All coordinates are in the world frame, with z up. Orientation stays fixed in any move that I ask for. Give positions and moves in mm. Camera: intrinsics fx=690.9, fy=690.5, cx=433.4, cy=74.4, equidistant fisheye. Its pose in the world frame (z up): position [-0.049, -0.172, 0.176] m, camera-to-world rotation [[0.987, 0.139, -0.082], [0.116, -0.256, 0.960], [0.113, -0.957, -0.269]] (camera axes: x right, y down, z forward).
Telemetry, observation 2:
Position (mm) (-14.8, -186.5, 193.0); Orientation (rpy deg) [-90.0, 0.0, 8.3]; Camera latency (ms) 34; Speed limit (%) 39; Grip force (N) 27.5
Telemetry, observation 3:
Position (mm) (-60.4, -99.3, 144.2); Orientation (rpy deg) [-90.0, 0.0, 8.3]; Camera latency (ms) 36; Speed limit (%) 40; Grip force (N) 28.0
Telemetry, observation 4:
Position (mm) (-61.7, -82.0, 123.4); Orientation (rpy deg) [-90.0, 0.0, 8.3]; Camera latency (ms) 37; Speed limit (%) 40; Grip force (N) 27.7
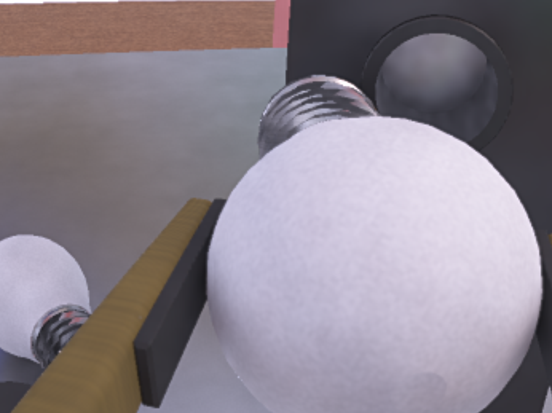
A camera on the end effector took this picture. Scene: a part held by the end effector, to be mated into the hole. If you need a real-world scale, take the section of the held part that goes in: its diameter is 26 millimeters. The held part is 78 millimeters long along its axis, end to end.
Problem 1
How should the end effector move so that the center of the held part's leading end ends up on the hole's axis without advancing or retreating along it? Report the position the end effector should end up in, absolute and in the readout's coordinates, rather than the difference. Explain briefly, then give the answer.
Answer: Now at (-61.7, -82.0, 123.4)
Move by (24.2, 3.5, 7.3)
x: -61.7 + 24.2 = -37.5
y: -82.0 + 3.5 = -78.5
z: 123.4 + 7.3 = 130.7
So: (-37.5, -78.5, 130.7)

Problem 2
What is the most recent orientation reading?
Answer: [-90.0, 0.0, 8.3]
